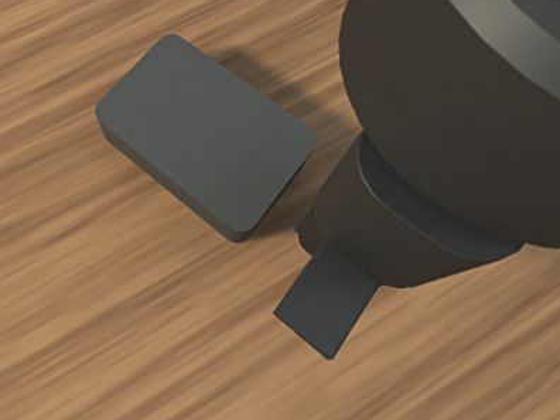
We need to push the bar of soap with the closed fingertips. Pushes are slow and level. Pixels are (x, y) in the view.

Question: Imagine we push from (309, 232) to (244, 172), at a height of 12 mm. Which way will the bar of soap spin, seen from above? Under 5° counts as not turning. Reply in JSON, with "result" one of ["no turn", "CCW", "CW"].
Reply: {"result": "no turn"}
